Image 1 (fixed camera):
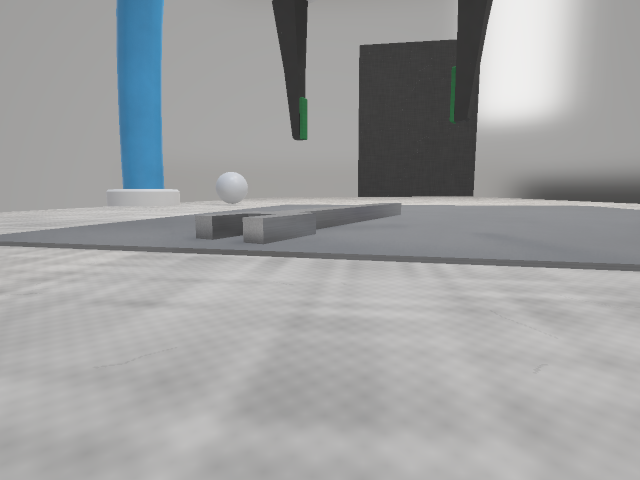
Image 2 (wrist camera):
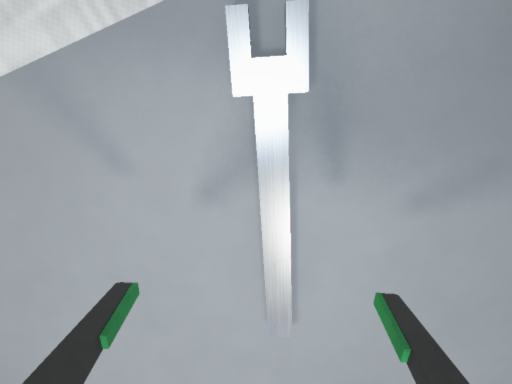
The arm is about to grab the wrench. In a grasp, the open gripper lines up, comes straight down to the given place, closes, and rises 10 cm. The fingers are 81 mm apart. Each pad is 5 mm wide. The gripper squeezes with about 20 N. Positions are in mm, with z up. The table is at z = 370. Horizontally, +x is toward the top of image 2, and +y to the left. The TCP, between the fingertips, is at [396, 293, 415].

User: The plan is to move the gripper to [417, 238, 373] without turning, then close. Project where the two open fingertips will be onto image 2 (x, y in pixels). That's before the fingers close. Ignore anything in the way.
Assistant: [291, 186] and [474, 193]

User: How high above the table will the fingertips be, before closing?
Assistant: 3 mm

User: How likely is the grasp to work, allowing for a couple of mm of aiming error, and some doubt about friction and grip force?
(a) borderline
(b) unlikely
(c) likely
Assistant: b
